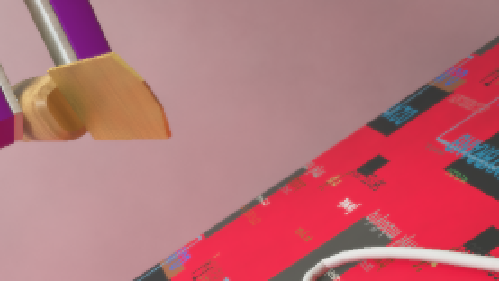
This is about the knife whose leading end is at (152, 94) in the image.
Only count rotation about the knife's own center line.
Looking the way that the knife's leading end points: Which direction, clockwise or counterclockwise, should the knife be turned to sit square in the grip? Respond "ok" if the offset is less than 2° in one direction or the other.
Counterclockwise
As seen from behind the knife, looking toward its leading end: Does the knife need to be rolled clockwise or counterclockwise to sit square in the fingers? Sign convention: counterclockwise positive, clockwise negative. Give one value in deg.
15
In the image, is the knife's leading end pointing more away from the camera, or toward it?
Toward
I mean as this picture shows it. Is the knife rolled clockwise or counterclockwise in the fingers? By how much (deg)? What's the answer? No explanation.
Counterclockwise, 15°
